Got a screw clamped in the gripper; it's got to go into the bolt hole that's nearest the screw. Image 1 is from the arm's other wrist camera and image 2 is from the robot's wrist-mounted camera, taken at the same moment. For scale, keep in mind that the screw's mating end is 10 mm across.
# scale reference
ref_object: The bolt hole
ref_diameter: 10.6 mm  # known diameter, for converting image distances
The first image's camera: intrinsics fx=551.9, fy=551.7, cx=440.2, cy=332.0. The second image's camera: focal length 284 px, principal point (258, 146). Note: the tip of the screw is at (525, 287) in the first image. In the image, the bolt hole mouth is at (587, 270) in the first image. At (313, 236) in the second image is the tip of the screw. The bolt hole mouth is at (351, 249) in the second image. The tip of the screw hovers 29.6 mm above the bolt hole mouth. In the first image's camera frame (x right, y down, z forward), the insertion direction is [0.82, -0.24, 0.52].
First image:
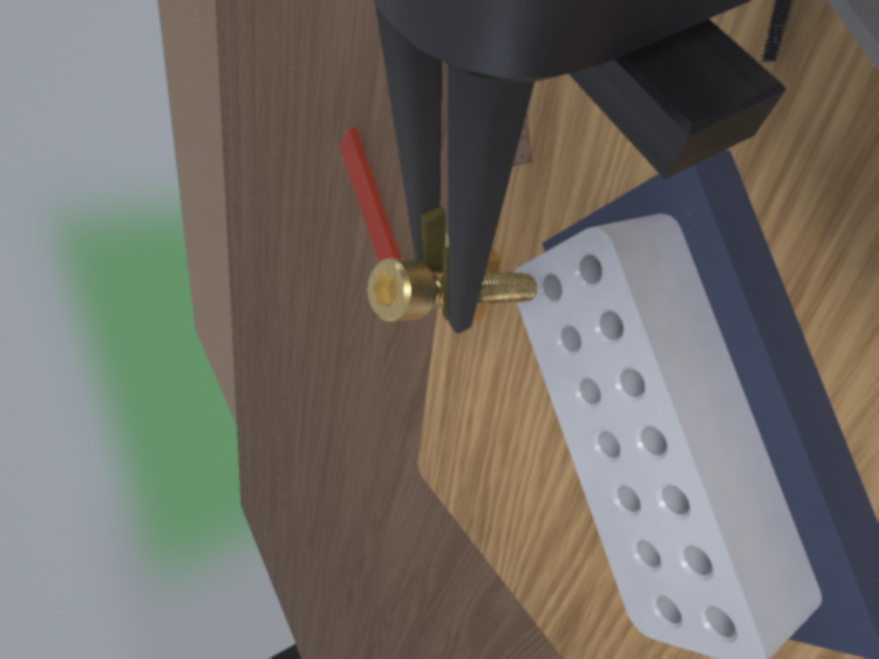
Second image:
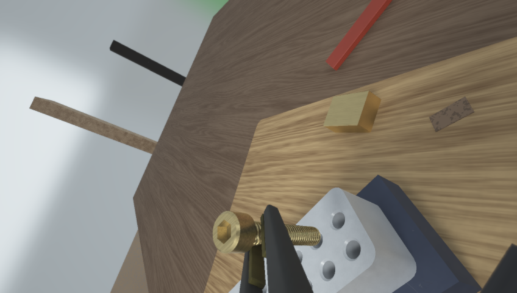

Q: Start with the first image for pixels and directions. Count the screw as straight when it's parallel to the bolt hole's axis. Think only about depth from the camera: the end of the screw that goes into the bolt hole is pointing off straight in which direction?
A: Away from the camera

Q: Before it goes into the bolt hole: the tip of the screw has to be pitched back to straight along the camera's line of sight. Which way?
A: Toward the lens

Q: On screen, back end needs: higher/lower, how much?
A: Lower, 8°
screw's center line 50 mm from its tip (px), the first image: (419, 289)
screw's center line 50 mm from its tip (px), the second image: (246, 232)
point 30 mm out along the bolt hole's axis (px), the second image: (313, 236)
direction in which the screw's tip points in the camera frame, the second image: [0.68, 0.25, 0.70]
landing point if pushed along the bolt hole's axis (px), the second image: (350, 248)
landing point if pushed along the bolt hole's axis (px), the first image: (586, 271)

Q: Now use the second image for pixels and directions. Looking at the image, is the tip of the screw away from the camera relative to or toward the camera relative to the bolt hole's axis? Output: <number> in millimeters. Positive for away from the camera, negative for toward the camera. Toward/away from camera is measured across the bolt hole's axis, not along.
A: 1

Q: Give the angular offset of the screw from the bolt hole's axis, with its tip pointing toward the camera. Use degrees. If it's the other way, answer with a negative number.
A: -17
